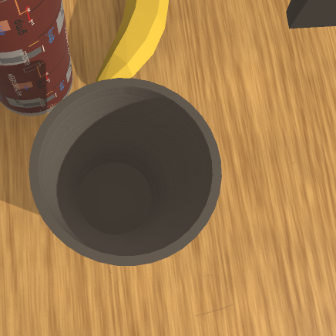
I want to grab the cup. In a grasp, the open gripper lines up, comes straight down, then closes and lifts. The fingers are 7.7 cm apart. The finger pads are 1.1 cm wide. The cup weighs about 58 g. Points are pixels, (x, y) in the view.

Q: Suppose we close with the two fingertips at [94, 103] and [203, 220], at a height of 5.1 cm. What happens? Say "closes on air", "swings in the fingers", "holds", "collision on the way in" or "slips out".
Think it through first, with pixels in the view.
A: Way in: clear.
The fingers overlap it by 3.6 cm from their tips.
Width at the pads: 6.9 cm
Once gripped, the pads press on it about 10° from head-on.
Weight: about 58 g
Center of mass: [118, 187], 1.8 cm horizontally from the middle of where it's gripped
The pads can hold that.
Answer: holds
